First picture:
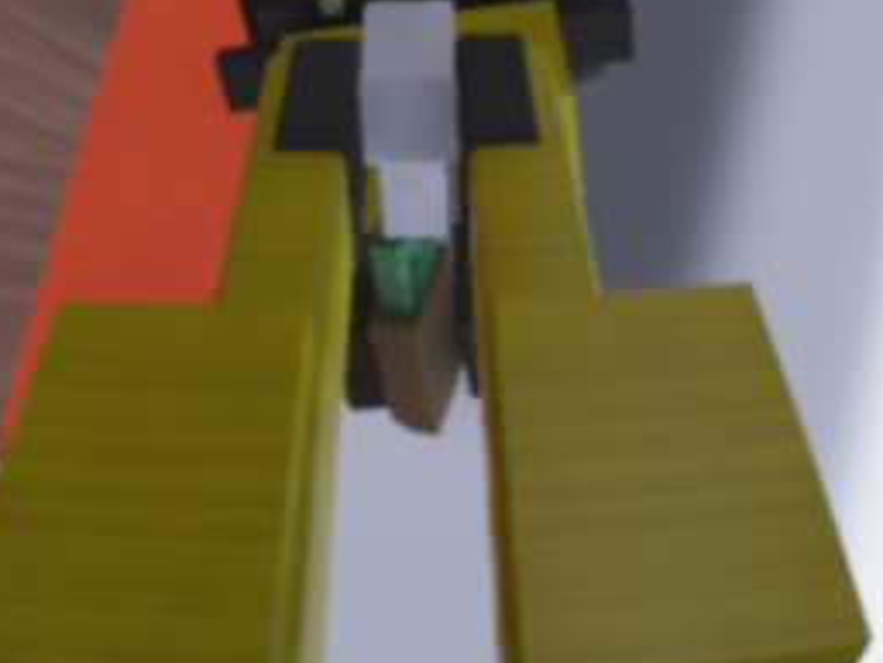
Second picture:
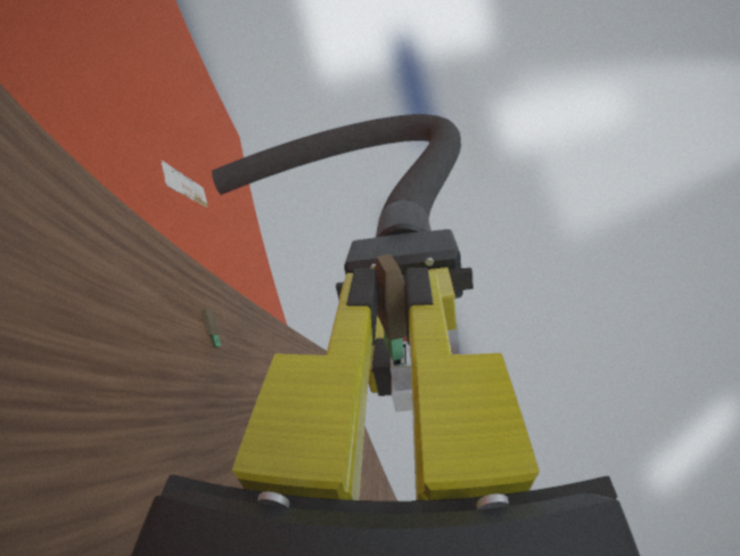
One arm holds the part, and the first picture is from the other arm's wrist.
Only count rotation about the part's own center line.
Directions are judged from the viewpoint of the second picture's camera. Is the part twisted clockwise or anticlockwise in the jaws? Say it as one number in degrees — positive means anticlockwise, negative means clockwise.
17
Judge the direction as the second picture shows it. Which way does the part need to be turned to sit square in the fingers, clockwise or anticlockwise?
clockwise
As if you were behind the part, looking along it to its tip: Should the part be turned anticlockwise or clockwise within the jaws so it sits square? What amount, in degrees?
17 degrees clockwise
